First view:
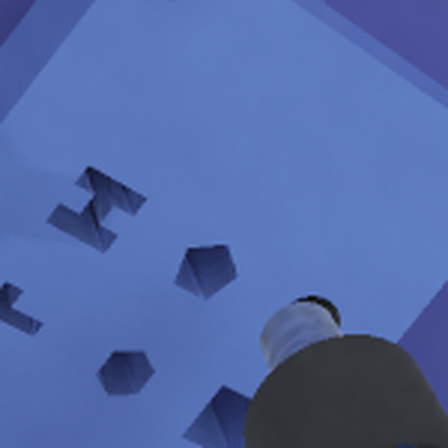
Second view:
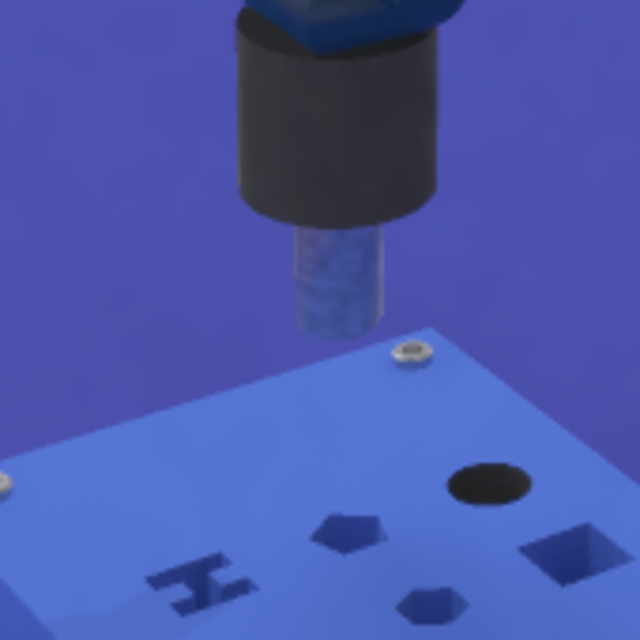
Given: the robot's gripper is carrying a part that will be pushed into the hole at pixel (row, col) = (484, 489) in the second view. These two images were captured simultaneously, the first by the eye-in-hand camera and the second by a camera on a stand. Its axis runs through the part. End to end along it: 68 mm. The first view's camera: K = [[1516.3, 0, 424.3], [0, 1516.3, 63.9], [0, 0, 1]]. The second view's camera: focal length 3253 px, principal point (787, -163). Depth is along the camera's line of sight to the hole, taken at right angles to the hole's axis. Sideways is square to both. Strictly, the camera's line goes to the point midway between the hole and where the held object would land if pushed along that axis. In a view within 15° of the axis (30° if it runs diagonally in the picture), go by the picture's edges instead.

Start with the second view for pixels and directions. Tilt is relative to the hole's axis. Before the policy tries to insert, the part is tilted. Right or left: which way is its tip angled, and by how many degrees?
Left, 2 degrees
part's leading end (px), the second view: (338, 320)
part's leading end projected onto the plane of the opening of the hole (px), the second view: (344, 500)
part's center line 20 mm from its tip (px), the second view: (337, 135)
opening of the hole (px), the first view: (306, 326)
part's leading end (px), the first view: (296, 333)

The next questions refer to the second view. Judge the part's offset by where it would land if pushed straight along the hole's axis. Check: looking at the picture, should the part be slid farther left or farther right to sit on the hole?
Farther right

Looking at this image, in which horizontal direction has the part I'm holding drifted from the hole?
To the left.
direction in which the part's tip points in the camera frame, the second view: [-0.04, 0.94, 0.34]

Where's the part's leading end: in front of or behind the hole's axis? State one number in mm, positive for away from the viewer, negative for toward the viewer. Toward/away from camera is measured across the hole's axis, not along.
-1.8

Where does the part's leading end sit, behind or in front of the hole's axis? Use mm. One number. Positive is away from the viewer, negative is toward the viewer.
-1.8
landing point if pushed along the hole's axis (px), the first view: (251, 244)
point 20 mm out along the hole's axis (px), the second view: (486, 307)
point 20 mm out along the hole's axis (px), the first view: (355, 418)
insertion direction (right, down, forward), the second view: [-0.01, 0.94, 0.33]
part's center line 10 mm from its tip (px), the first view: (323, 387)

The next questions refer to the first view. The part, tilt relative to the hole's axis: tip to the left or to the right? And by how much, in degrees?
1 degree right

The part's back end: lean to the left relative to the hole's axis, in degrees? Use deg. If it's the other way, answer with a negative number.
1
